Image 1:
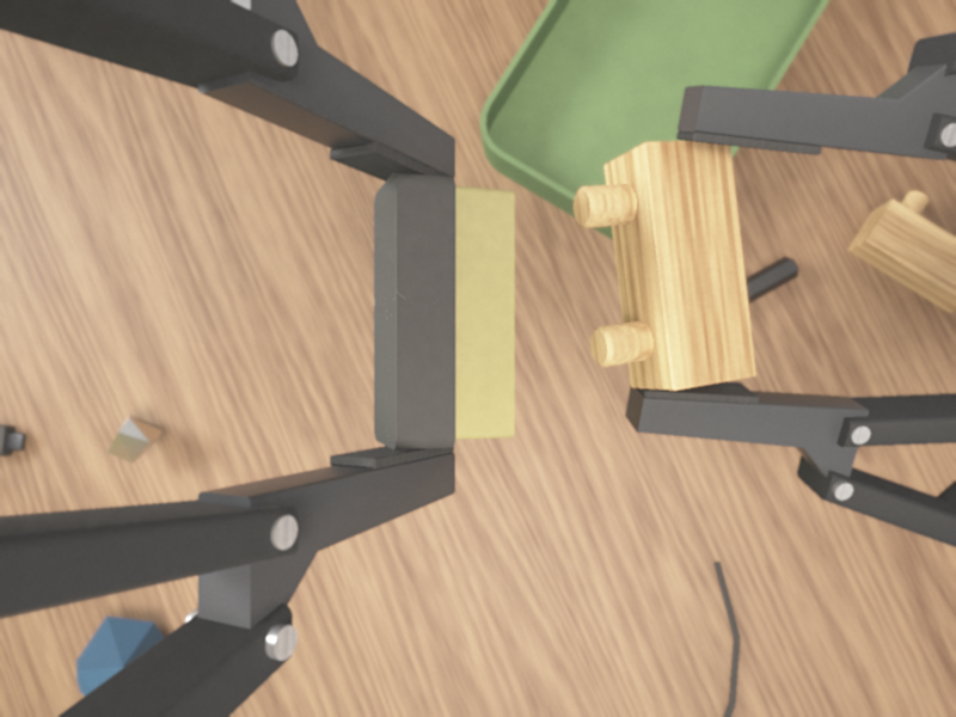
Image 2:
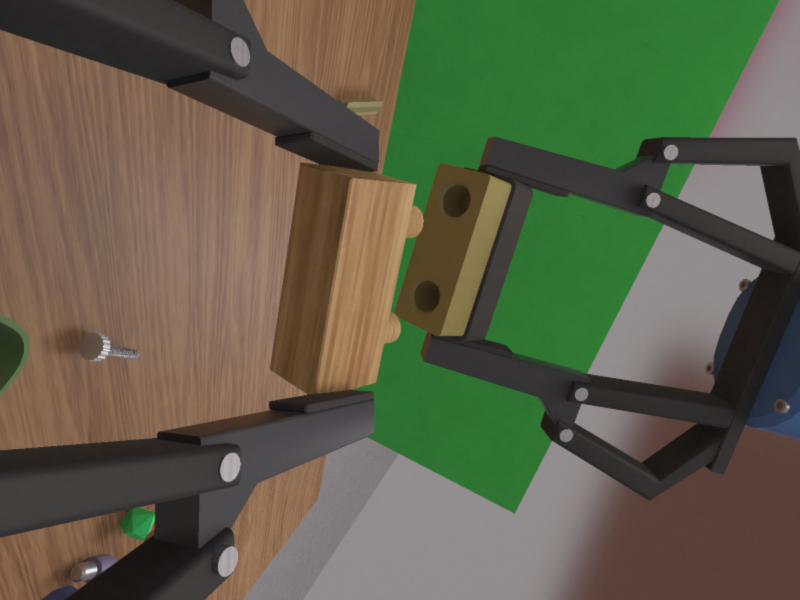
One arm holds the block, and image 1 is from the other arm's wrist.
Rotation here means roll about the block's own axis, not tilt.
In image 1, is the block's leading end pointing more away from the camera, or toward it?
Toward
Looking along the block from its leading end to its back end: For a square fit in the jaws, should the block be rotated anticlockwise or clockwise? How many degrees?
20° clockwise
